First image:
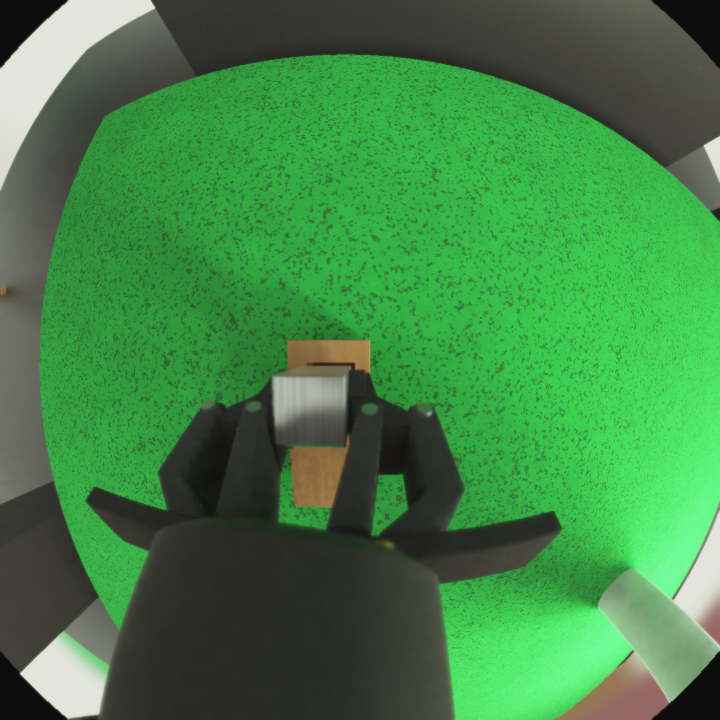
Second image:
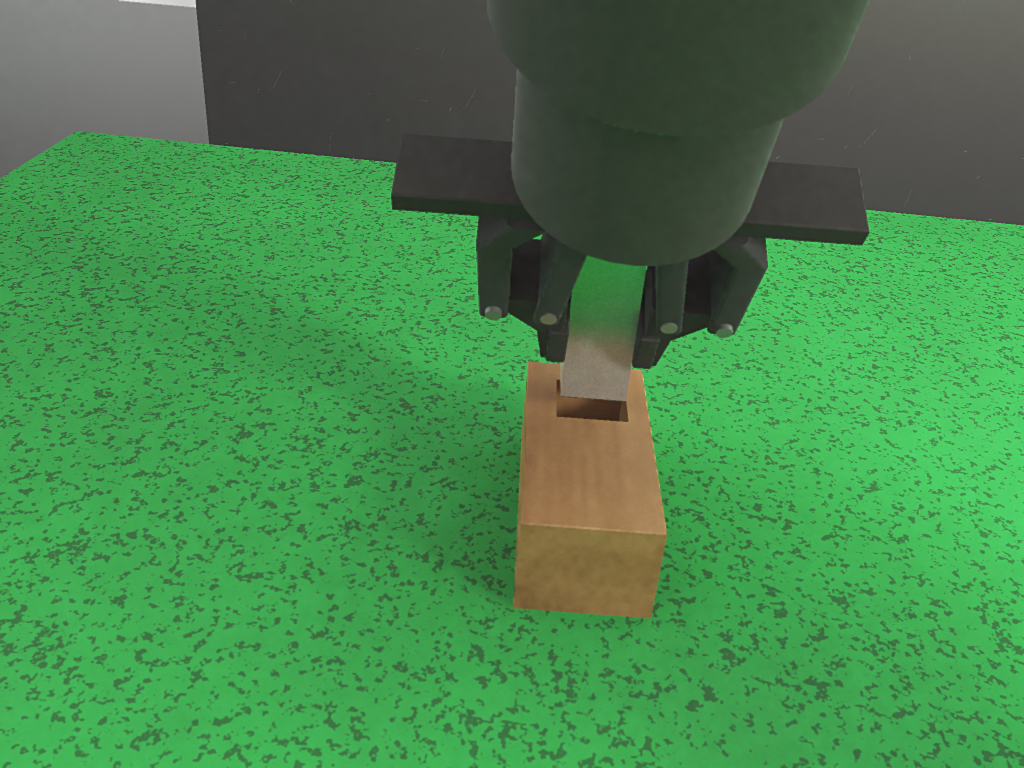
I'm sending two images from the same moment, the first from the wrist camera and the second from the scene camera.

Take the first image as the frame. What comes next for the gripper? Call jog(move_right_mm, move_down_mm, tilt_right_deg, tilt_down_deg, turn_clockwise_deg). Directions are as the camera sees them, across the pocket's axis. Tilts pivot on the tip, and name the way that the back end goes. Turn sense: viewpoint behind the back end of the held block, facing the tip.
jog(0.6, -0.1, 0, 0, 0)

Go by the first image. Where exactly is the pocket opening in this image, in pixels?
[331, 386]

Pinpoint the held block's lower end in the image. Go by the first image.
[328, 388]

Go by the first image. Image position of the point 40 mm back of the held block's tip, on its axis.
[313, 405]

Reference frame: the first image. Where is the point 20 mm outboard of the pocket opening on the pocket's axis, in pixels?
[325, 393]

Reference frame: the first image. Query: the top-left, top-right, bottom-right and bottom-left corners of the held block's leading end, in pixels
[307, 367], [349, 367], [349, 409], [307, 409]

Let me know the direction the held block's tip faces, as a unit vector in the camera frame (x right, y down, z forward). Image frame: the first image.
[0.00, -0.03, 1.00]

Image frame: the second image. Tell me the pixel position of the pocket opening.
[591, 400]

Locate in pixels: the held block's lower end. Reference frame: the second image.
[591, 383]

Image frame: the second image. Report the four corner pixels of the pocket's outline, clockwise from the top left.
[556, 379], [624, 384], [628, 422], [556, 416]

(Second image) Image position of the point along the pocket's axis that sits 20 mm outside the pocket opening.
[598, 344]

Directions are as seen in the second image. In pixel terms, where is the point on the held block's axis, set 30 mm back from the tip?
[603, 296]

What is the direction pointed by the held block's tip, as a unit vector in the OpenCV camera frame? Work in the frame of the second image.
[-0.07, 0.85, 0.52]

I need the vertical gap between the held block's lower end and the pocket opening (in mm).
6.2 mm

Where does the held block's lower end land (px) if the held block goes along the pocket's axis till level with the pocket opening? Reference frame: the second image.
[589, 400]

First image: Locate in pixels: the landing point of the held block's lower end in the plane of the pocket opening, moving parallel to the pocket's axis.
[329, 386]

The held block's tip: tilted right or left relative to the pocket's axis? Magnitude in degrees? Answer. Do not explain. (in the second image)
0°
